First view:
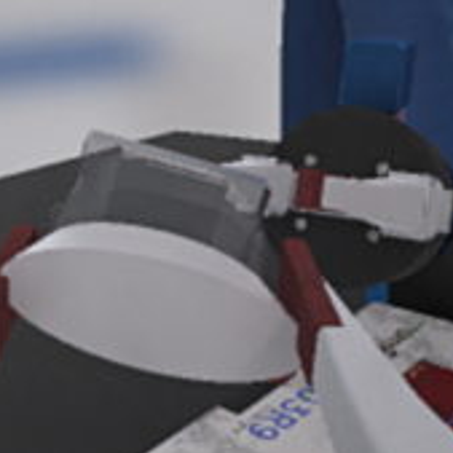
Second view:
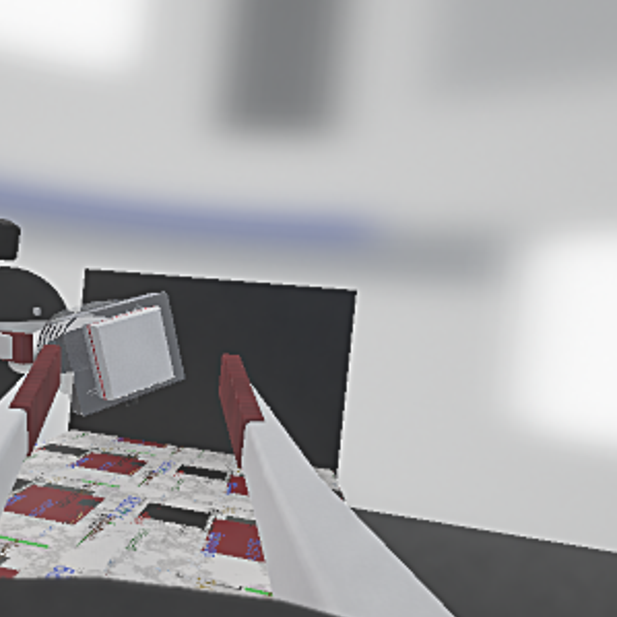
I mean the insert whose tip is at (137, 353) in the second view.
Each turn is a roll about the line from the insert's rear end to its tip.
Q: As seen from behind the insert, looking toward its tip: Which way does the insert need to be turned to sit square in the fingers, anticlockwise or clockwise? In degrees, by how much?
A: Anticlockwise, 13°

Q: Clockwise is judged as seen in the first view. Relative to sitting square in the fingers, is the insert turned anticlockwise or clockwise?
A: Clockwise

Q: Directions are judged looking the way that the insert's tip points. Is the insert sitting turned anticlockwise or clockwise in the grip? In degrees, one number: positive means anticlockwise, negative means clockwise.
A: -13

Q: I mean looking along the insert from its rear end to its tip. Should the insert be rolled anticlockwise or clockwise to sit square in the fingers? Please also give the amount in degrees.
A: Anticlockwise, 13°
